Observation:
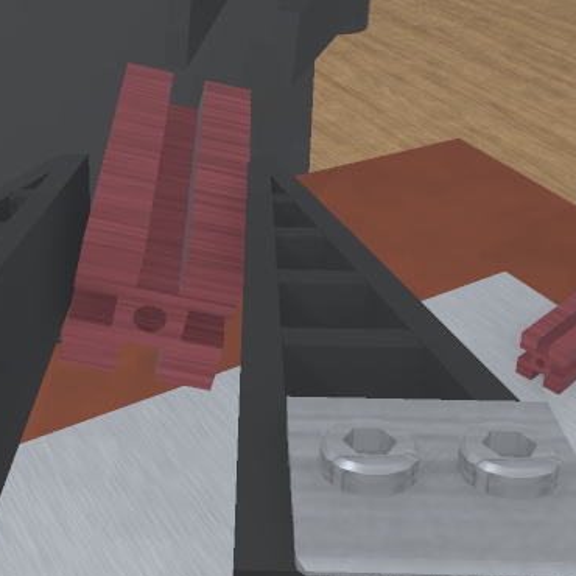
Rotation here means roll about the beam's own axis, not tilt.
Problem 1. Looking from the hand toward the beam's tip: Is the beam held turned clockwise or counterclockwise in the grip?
clockwise
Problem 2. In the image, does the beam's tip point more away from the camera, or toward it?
away
